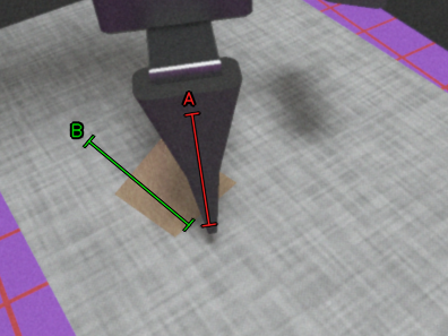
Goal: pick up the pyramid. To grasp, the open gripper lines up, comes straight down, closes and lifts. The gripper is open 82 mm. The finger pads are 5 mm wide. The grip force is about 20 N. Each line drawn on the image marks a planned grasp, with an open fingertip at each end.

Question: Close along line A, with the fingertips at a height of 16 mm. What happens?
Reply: It slips out of the fingers as they lift.
